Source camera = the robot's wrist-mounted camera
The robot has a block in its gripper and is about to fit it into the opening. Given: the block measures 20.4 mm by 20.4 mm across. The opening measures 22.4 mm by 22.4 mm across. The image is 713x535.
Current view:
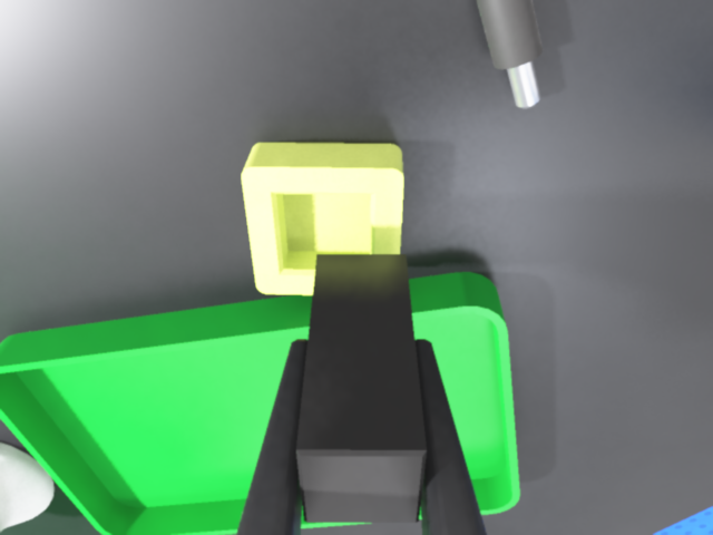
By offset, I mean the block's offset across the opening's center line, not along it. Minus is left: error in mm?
10.0 mm

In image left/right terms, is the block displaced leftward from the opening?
No

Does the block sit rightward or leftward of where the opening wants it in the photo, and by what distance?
Rightward, 10.0 mm

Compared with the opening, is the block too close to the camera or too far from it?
Too far

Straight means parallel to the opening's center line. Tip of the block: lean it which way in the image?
Right

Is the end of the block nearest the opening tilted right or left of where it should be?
left
